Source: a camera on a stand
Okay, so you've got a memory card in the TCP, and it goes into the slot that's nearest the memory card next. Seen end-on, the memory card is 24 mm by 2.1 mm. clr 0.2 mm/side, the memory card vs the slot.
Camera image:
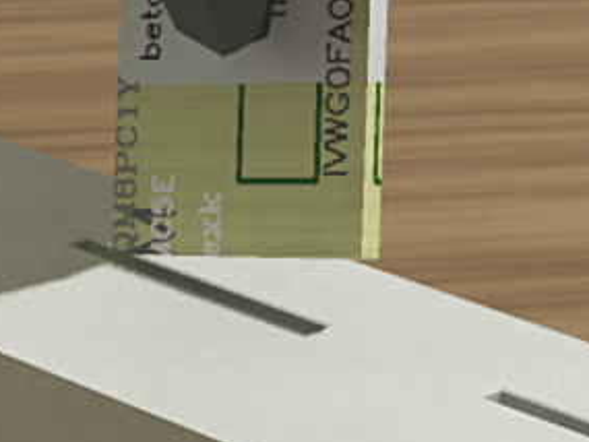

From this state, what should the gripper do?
Tilt the memory card's tail end 4° right and 20° to the near side, pivoting on its bottom. Move the memory card 3 mm left and 2 mm to the far side. Then slide it straight in.

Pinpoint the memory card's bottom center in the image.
(241, 257)

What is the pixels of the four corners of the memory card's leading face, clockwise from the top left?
(112, 254), (129, 254), (378, 260), (361, 260)

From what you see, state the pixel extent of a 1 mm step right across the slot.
12.9

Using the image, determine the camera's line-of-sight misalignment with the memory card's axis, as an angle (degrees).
90

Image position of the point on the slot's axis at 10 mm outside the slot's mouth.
(207, 161)

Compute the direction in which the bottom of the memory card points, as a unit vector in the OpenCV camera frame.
[-0.02, 1.00, 0.07]

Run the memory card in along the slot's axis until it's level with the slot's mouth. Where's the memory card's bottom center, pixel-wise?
(237, 298)

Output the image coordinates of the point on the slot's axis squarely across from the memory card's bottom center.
(200, 242)

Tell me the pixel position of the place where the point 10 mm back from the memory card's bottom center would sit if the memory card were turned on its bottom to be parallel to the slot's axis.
(254, 133)
